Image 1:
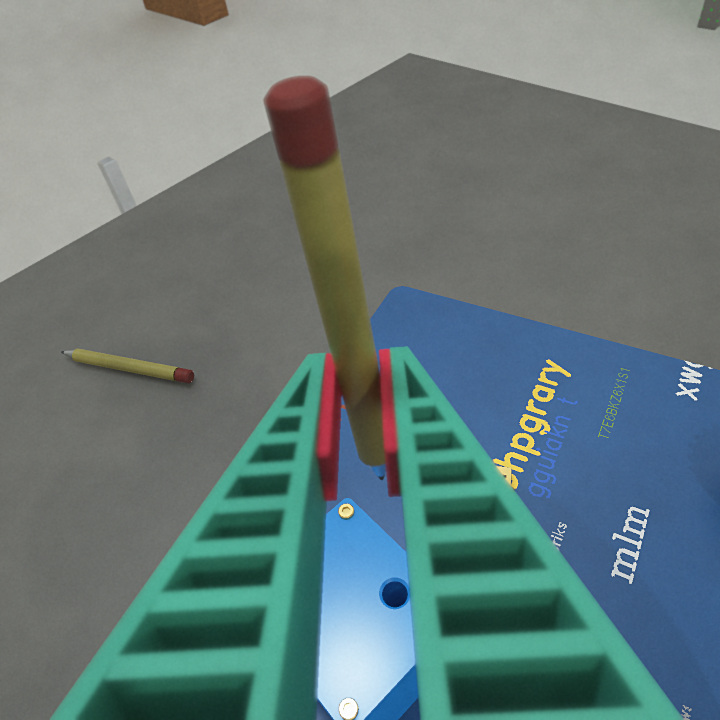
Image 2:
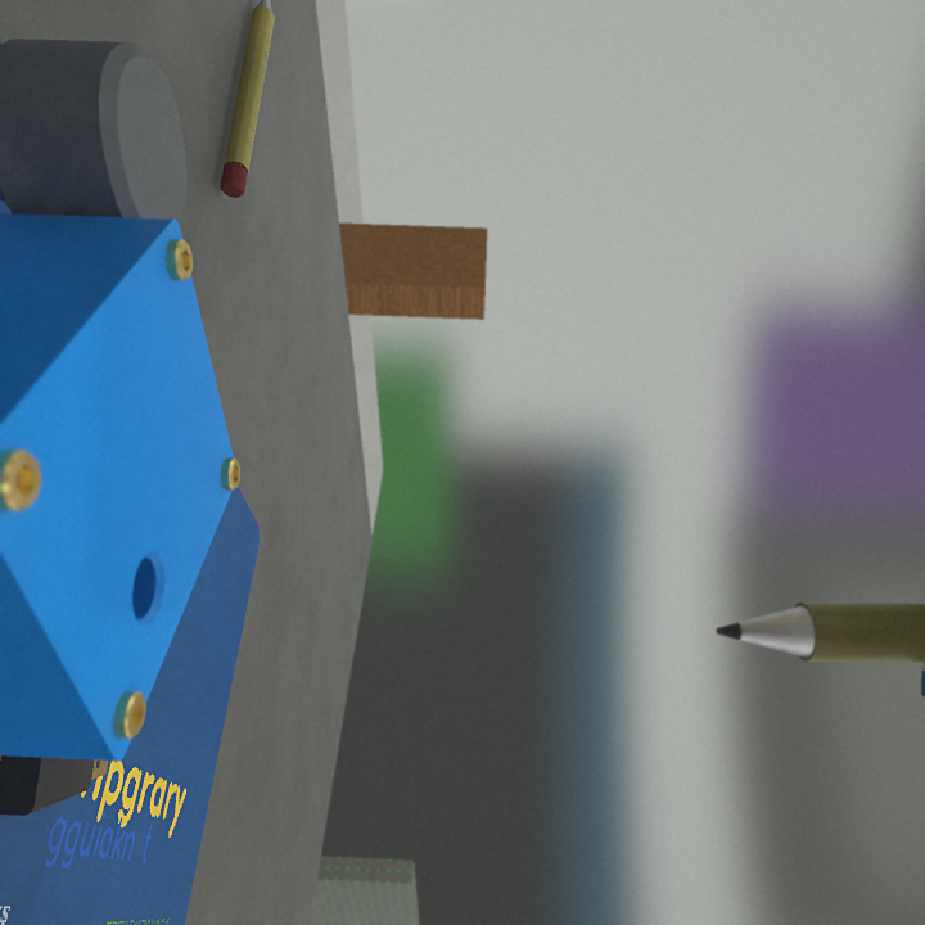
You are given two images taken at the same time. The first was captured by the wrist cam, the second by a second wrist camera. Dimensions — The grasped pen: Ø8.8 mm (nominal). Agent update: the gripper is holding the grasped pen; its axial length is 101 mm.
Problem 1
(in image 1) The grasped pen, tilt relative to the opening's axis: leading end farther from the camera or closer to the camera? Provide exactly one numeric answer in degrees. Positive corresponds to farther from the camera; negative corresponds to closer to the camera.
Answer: -1
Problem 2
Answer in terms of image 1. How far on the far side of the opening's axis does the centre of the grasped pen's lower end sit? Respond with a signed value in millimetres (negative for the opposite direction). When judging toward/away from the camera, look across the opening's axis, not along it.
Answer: -3
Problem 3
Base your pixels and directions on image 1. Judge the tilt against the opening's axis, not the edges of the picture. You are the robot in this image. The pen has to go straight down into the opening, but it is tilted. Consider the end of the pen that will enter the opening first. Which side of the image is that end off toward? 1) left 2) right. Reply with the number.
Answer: 2
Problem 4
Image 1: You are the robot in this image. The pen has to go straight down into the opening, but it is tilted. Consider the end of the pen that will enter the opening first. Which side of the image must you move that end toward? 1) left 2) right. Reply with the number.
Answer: 1
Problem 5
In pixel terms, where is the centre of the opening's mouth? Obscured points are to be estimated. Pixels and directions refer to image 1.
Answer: (394, 593)
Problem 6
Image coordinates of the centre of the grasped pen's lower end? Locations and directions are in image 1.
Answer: (381, 478)
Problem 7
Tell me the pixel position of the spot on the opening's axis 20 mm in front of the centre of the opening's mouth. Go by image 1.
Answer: (391, 572)
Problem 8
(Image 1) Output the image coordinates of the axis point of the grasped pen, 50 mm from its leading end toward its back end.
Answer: (352, 347)
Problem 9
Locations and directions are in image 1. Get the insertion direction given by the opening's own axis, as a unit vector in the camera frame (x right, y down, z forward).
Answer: [0.11, 0.66, 0.74]
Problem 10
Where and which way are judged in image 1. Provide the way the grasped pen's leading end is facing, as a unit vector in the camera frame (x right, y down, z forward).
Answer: [0.14, 0.67, 0.73]
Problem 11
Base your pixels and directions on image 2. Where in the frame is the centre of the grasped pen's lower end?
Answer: (717, 631)
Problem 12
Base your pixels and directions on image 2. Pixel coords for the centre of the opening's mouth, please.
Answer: (149, 588)
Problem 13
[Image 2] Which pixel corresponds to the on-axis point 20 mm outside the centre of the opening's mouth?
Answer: (274, 593)
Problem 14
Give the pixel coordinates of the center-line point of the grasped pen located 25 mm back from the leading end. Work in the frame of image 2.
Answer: (880, 632)
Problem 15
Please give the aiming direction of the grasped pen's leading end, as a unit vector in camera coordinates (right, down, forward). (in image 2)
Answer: [-1.00, -0.01, 0.00]
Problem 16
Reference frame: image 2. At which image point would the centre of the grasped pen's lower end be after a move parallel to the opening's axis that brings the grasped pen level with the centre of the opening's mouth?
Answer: (140, 605)
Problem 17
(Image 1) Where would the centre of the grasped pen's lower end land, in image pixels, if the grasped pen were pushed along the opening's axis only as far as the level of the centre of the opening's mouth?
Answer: (401, 600)
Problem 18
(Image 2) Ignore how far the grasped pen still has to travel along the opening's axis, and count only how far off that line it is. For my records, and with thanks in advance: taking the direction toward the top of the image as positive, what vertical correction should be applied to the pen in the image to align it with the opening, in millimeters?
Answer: +3 mm
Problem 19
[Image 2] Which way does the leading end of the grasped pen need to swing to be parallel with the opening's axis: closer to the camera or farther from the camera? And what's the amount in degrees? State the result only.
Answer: 0 degrees
